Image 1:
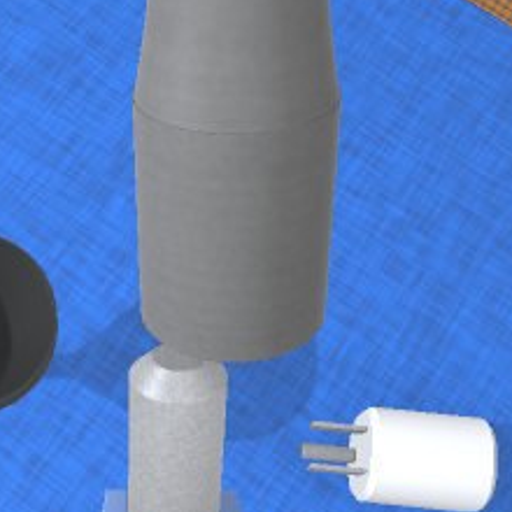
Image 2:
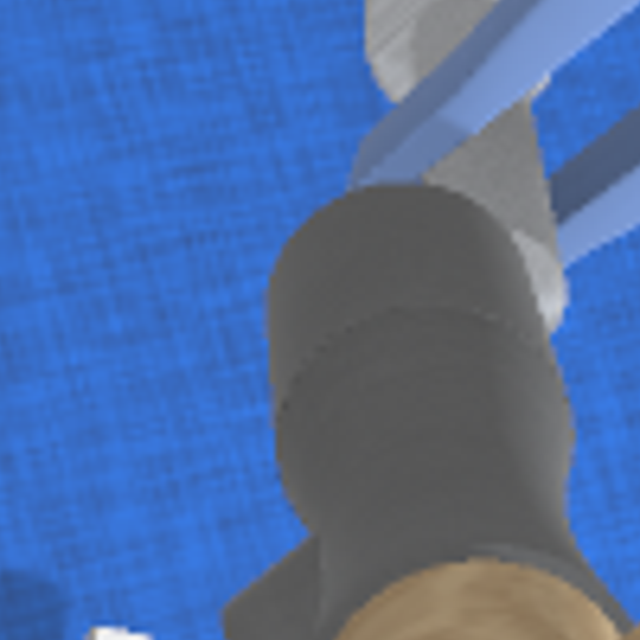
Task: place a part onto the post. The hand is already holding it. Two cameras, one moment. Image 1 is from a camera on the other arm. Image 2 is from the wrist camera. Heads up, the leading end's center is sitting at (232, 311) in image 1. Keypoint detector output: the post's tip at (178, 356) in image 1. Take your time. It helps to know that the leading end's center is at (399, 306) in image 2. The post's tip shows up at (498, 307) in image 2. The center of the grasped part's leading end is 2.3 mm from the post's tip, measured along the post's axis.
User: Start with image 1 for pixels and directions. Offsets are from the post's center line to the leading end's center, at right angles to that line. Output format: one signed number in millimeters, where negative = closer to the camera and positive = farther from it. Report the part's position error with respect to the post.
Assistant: 4.3

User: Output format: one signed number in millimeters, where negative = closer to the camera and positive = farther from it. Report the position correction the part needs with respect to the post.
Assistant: -4.3

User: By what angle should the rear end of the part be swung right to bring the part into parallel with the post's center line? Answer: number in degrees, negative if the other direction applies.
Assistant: +2

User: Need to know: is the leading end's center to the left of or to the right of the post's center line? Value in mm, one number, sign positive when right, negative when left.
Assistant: +4.5

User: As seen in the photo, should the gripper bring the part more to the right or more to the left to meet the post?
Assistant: It should bring it more to the left.

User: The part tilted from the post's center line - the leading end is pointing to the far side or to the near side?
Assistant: far side
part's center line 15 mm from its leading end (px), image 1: (234, 155)
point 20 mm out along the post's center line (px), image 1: (186, 138)
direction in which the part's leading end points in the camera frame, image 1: [0.04, 0.84, 0.54]
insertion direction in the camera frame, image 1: [0.00, 0.86, 0.51]
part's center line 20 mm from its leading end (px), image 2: (425, 441)
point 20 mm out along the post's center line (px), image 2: (515, 438)
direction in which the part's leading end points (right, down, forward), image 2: [-0.06, -0.37, 0.93]
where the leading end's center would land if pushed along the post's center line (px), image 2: (398, 293)
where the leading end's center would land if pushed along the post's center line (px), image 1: (230, 332)

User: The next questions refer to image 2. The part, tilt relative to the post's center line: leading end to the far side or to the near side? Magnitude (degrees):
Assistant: 1° to the near side
